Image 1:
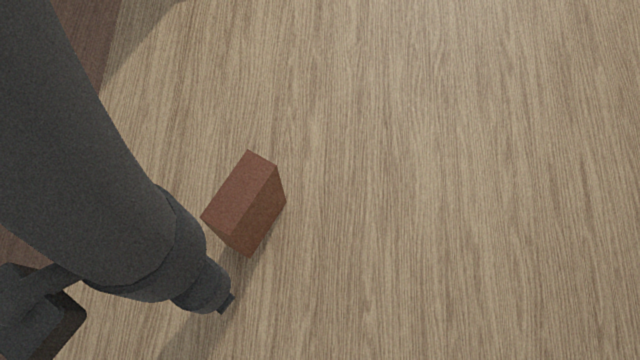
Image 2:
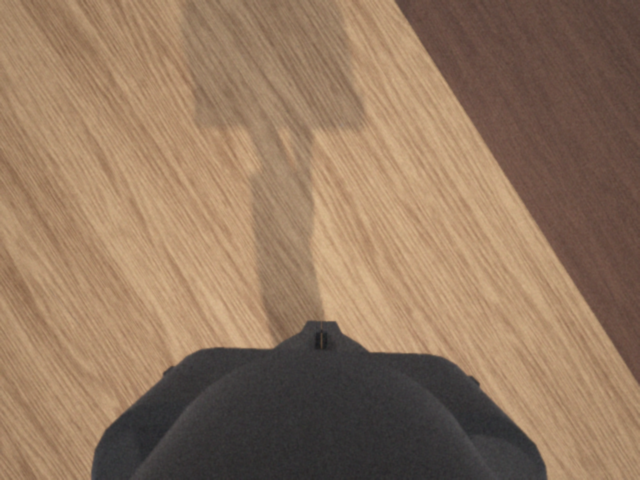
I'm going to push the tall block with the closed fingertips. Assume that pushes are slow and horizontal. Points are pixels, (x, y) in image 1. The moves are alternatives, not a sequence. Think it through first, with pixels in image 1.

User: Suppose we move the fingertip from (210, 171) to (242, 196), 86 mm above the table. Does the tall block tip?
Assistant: Center of mass: (248, 208)
The push is 86 mm up, and the edge of the base is 15 mm past the center of mass.
Tipping takes table friction over about 0.2, and most tables have more.
Answer: Yes

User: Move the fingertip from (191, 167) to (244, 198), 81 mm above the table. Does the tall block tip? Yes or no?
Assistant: Center of mass: (248, 208)
The push is 81 mm up, and the edge of the base is 14 mm past the center of mass.
Tipping takes table friction over about 0.2, and most tables have more.
Answer: Yes
